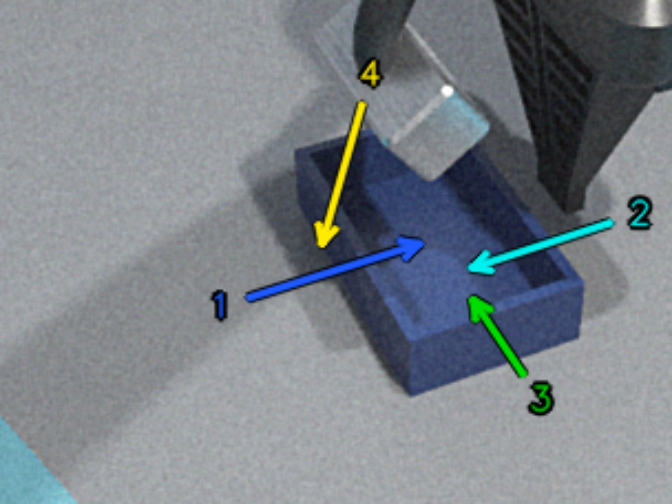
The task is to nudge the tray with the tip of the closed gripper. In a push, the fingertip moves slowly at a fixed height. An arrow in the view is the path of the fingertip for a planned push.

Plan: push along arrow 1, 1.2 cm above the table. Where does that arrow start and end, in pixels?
From (249, 297) to (419, 243)

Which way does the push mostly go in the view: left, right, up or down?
right

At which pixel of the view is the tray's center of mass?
(431, 248)

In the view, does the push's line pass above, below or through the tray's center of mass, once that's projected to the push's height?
Through it

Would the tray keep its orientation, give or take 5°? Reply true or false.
true
